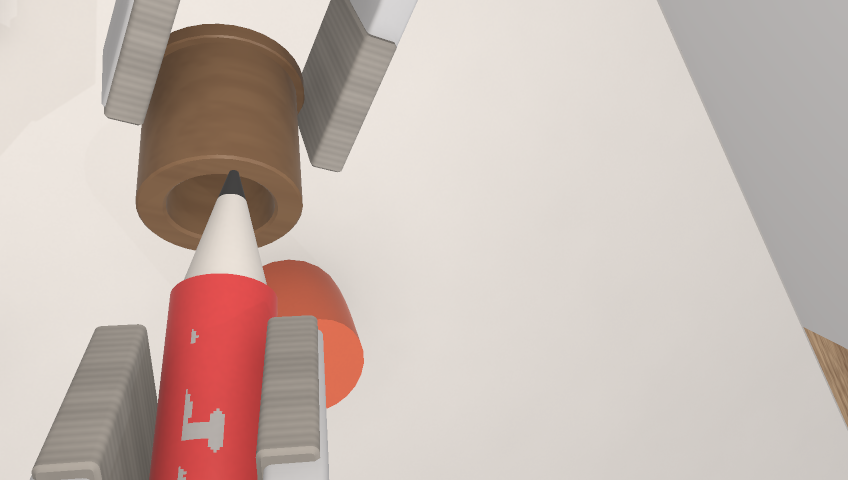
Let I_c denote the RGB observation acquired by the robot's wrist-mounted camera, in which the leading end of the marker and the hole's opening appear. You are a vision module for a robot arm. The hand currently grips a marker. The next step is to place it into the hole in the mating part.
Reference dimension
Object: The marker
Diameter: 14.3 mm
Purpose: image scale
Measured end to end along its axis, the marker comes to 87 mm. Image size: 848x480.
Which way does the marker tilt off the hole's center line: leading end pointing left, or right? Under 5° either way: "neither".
neither

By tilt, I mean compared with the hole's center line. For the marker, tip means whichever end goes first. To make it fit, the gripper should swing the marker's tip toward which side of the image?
Left

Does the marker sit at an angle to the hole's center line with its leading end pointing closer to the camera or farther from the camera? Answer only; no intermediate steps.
Closer

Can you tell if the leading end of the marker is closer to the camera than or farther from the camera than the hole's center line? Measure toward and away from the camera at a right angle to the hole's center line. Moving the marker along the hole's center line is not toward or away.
Closer
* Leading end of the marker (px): (233, 172)
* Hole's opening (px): (221, 209)
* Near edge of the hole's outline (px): (220, 176)
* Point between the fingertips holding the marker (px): (216, 400)
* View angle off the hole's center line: 53°

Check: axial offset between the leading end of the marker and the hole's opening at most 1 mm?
No
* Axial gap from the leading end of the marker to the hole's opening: 5.4 mm
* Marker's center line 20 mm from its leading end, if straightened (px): (234, 287)
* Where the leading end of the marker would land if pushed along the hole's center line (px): (233, 145)
